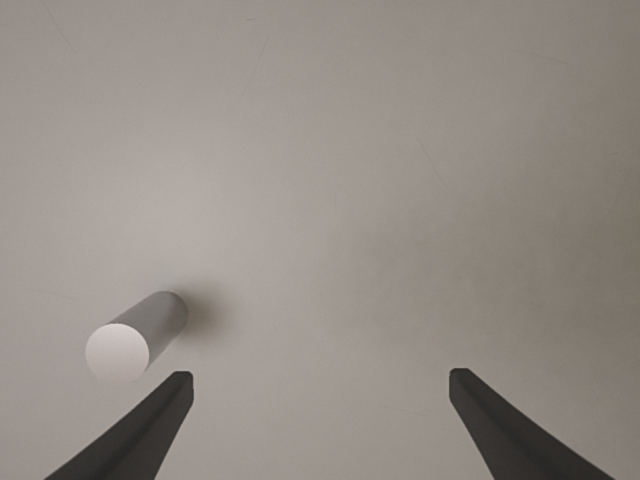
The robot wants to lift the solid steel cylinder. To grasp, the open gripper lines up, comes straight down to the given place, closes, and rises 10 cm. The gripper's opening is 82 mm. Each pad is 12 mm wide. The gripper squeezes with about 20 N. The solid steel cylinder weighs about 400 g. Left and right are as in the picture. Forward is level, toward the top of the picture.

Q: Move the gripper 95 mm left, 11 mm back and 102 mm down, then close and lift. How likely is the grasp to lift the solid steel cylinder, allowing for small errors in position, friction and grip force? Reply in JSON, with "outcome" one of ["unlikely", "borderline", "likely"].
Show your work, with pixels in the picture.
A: Open fingertips: (65, 326) and (218, 324)
Their height above the table: 43 mm
Way in: clear.
The fingers overlap it by 28 mm from their tips.
Width at the pads: 30 mm
Once gripped, the pads press on it head-on.
Weight: about 400 g
Center of mass: (144, 331), 6 mm horizontally from the middle of where it's gripped
The pads can hold that.
Answer: {"outcome": "likely"}
